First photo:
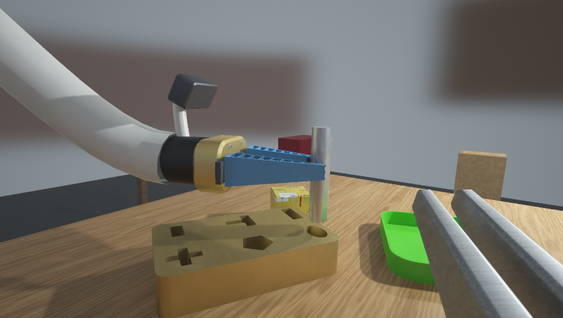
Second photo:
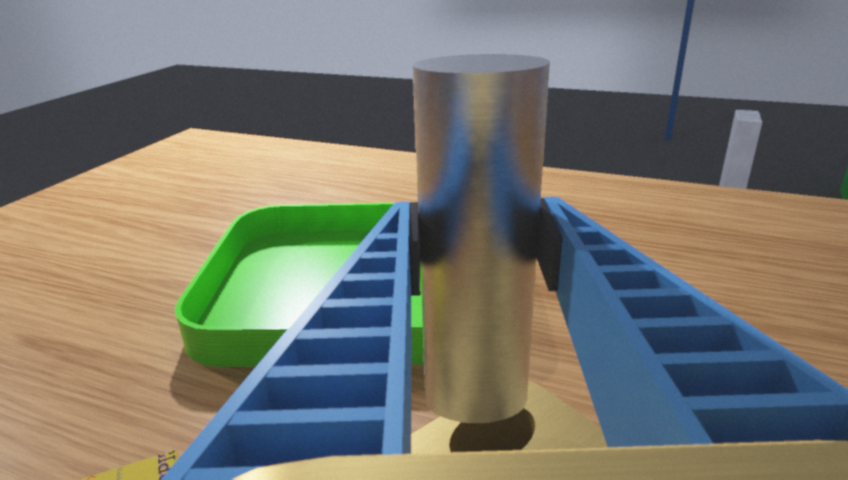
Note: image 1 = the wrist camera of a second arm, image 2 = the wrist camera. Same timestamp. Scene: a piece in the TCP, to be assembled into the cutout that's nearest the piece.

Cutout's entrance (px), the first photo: x=316, y=231
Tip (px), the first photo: x=317, y=217
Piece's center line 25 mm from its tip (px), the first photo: x=318, y=195
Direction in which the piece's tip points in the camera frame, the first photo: [-0.02, 0.98, 0.17]
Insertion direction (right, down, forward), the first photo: [-0.02, 0.98, 0.17]
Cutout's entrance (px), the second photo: x=492, y=433
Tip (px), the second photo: x=476, y=398
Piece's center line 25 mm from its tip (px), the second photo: x=477, y=330
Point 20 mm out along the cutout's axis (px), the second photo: x=494, y=383
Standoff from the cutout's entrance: 13.7 mm
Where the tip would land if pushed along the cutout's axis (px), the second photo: x=475, y=431
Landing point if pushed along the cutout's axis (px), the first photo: x=317, y=229

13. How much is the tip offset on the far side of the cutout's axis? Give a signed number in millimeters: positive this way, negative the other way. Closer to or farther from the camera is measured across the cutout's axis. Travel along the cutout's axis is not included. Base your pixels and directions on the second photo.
0.4

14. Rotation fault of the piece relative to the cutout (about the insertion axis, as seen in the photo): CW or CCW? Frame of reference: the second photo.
CW

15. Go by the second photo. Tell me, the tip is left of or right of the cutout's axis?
Left

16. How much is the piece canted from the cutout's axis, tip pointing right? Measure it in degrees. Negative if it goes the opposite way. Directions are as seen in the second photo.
0

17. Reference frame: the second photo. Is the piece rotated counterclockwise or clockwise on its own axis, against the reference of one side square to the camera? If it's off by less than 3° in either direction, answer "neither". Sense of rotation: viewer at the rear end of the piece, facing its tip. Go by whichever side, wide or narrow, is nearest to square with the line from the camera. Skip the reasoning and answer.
Counterclockwise

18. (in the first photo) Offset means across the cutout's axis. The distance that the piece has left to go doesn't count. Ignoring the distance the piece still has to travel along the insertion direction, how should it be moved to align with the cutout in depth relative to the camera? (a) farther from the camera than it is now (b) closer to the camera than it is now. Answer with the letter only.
b

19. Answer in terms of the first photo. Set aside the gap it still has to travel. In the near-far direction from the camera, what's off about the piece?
It's too far from the camera.
